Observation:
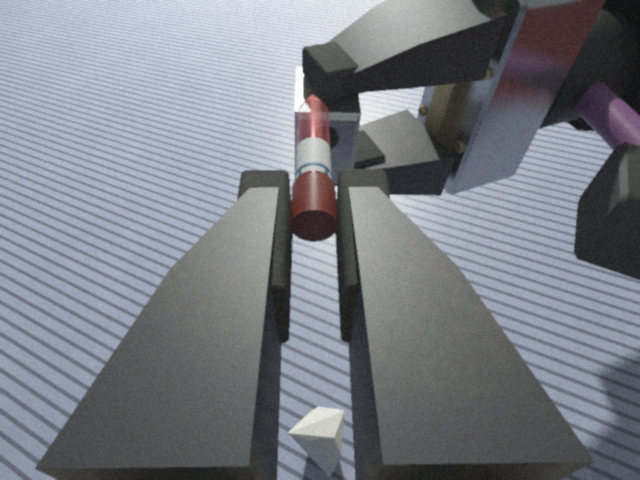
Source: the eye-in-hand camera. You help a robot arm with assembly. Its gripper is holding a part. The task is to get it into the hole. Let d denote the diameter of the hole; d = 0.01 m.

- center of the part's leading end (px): (312, 98)
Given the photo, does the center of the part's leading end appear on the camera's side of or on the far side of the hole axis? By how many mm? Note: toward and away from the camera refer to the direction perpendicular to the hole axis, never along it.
21.0 mm to the camera's side
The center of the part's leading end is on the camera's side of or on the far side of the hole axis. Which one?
camera's side
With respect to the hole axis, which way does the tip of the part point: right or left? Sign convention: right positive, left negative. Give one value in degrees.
0.0
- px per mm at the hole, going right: 2.9
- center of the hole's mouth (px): (324, 140)
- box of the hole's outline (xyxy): [310, 128, 339, 152]
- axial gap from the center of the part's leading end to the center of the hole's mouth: 7.7 mm
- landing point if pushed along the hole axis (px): (312, 84)
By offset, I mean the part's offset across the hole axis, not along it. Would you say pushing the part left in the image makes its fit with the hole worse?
Yes
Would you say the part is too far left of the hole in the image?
Yes
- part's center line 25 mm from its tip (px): (313, 151)
